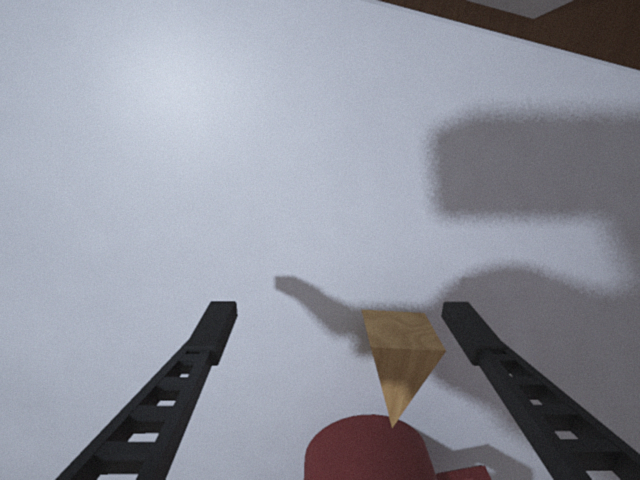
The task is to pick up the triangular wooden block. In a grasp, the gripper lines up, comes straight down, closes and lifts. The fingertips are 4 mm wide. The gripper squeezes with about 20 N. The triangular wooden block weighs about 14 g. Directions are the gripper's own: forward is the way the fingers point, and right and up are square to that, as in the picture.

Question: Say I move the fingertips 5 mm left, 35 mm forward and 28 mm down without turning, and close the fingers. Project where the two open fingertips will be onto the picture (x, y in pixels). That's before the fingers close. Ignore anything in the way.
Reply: [247, 318] and [397, 318]

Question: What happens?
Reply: A finger hits the triangular wooden block on the way in.
